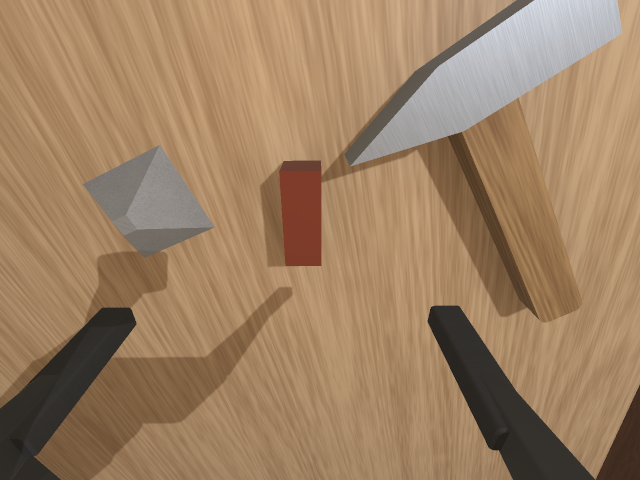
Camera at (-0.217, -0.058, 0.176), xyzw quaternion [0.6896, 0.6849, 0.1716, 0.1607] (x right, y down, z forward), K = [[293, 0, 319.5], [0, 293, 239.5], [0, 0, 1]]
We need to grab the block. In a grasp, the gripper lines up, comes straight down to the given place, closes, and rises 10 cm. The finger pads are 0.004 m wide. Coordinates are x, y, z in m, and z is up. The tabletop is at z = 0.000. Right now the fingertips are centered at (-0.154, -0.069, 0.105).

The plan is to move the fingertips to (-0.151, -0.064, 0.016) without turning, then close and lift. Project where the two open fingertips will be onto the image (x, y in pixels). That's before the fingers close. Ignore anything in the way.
(227, 215) and (383, 215)

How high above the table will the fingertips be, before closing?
0.016 m

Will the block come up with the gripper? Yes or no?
Yes
